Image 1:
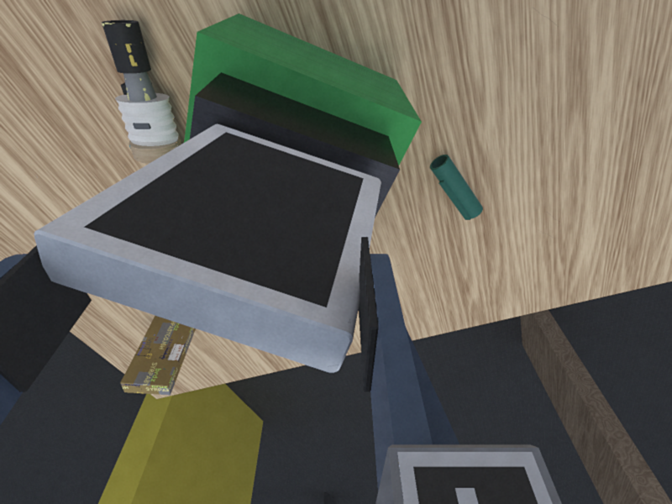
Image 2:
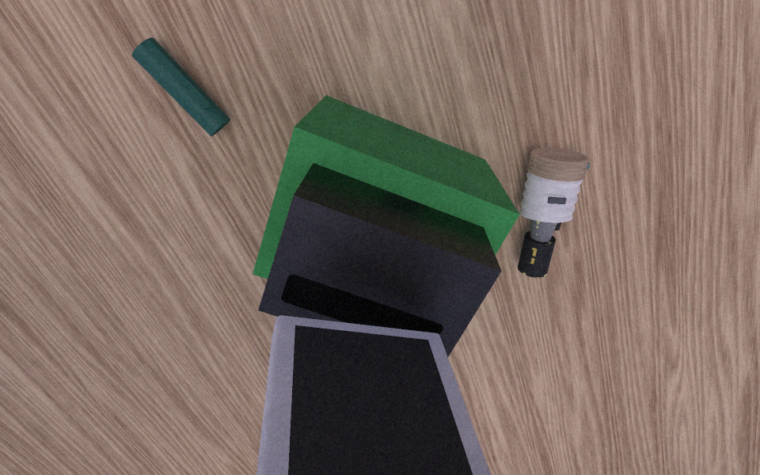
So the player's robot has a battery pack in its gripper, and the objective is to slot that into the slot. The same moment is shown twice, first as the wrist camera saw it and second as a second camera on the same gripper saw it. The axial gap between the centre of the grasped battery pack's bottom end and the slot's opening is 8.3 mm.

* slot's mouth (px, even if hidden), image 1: (294, 170)
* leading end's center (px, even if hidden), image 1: (294, 167)
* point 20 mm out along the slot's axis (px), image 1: (290, 194)
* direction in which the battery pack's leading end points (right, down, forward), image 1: [0.17, -0.56, 0.81]
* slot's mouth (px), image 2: (363, 313)
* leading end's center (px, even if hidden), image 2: (358, 336)
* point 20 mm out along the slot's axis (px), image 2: (358, 347)
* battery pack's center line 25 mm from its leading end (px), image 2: (365, 388)
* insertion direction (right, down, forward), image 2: [0.04, -0.46, 0.89]
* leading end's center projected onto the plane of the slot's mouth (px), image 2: (360, 323)
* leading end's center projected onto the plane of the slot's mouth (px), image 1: (296, 158)

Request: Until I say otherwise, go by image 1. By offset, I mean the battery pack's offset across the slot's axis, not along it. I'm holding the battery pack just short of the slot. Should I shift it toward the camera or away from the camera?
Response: I should shift it away from the camera.

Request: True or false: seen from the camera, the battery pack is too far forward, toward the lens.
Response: True

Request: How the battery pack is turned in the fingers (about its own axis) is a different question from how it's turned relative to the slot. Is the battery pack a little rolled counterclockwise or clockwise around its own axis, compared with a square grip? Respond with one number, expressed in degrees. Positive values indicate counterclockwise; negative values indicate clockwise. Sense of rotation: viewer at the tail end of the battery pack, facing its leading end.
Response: -16

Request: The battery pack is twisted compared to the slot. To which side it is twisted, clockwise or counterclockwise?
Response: Counterclockwise

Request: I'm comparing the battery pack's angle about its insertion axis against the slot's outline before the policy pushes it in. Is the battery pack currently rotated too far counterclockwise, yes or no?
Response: Yes.

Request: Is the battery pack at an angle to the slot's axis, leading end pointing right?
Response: yes

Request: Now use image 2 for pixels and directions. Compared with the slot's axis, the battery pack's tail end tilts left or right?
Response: right
